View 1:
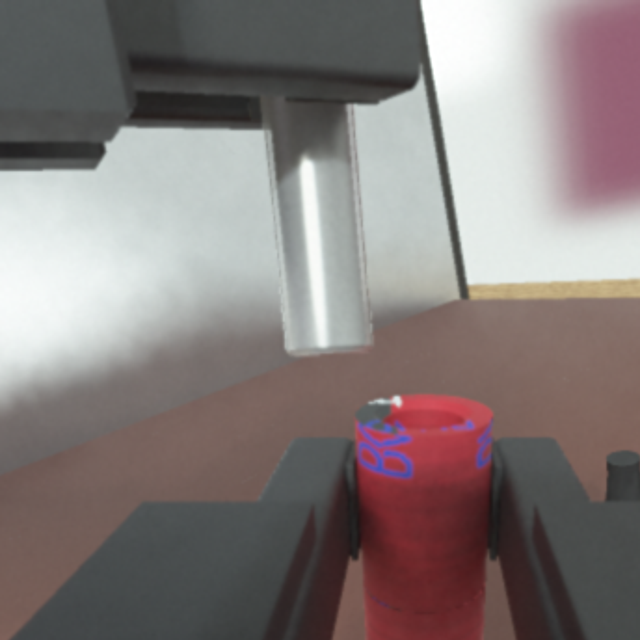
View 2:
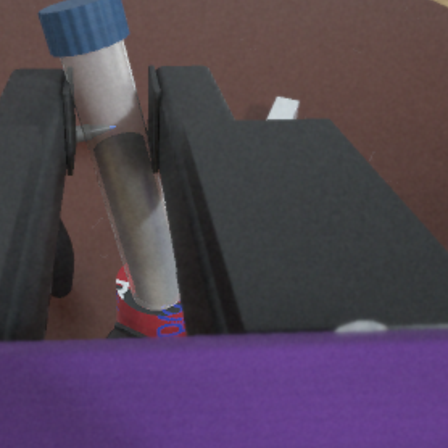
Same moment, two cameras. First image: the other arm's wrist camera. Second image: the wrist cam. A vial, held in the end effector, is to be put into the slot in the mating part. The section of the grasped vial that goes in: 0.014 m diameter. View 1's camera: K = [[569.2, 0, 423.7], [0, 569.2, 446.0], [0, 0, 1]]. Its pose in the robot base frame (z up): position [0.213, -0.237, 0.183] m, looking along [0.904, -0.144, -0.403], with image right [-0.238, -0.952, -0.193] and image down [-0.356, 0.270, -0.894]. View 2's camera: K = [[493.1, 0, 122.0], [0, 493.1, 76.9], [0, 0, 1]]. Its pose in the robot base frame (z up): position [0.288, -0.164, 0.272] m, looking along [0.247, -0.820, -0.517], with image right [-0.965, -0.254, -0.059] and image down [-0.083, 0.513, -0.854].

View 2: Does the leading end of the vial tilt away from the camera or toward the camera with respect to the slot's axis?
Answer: Toward

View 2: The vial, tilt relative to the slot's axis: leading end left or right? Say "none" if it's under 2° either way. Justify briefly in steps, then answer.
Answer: Leading end at (160, 291)
50 mm back along its center line: (109, 110)
If it were straight, that would be at (161, 107)
The difference has a component of 53.2 px left
At about 4.56 px/mm, that's 53.2 / 4.56 = 11.7 mm
Its rear end leans asin(11.7 / 50) = 14° that way, so its leading end points right
Answer: Right

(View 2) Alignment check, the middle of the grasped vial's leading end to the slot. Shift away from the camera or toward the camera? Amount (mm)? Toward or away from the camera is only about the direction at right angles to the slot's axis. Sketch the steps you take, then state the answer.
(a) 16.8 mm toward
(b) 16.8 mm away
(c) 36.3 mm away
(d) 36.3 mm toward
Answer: View 2: leading end at (160, 291), slot at (158, 281)
View 1: leading end at (330, 354), slot at (423, 413)
Let g be the gap along the axis, d the offset away from view 2's camera, and s the offset to the right in view 2
s ≈ 0.4 mm
In view 2 it looks -2.2 mm out along the axis: 0.74 g + 0.67 d = -2.2
In view 1 it looks -15.1 mm across the axis (right is positive): 0.91 d + 0.41 s = -15.1
Solving: g = 12.2 mm, d = -16.8 mm
Answer: b
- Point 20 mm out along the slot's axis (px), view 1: (423, 300)
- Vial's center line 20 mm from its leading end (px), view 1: (319, 226)
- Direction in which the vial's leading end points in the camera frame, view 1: [0.07, 0.99, 0.13]
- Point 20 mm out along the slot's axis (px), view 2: (159, 223)
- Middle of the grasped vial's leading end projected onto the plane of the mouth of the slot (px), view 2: (160, 328)
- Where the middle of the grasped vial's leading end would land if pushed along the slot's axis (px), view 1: (335, 426)
